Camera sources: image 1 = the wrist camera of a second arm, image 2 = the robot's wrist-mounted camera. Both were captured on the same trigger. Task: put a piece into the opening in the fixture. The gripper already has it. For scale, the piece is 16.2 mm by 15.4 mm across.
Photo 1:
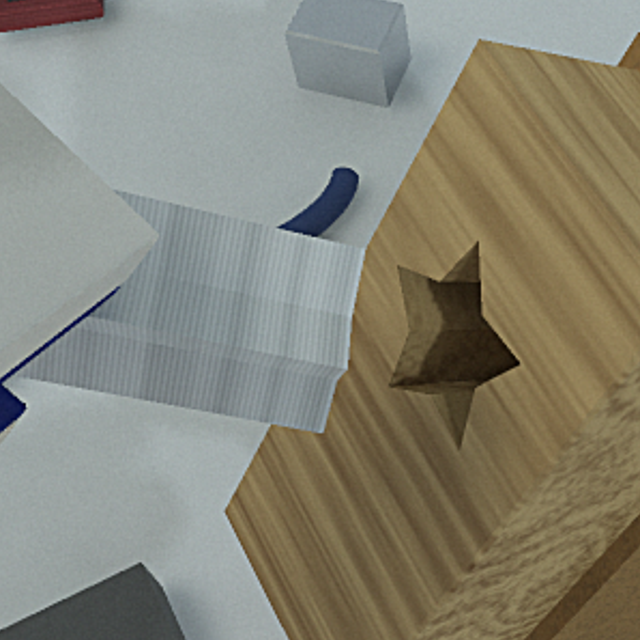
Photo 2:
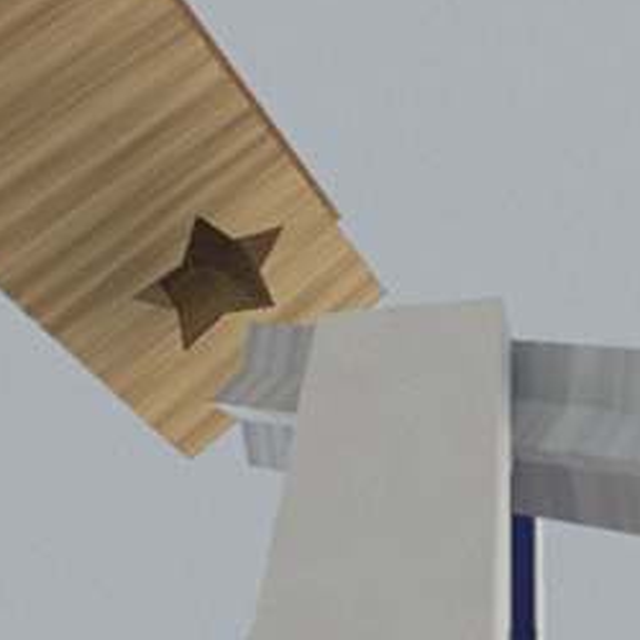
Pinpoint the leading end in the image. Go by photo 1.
(342, 334)

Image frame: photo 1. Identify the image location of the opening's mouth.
(446, 342)

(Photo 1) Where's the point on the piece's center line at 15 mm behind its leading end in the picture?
(156, 294)

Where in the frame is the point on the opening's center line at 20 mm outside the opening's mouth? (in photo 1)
(265, 350)

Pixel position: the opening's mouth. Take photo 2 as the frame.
(216, 279)

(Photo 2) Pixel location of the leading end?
(266, 388)

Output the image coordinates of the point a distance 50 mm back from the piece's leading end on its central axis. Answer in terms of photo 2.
(621, 430)

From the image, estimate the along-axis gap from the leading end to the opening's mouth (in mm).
16 mm

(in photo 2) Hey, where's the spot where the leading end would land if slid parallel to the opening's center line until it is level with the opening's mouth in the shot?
(216, 314)

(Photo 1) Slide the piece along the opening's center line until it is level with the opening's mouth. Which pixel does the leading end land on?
(481, 329)

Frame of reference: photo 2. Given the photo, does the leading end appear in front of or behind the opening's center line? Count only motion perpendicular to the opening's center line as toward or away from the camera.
behind

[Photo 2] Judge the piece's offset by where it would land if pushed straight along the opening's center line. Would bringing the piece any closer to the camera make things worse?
No

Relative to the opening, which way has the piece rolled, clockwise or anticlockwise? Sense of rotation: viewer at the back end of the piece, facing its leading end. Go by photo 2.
clockwise

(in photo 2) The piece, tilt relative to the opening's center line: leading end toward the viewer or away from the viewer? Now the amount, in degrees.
away, 15°

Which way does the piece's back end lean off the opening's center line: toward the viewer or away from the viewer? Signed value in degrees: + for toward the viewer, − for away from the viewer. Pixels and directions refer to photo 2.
+15

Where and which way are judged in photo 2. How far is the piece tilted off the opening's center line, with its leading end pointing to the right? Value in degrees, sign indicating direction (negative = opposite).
-28

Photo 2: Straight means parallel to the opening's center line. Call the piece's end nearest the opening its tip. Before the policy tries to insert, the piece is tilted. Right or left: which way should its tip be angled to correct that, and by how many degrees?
Right, 28 degrees
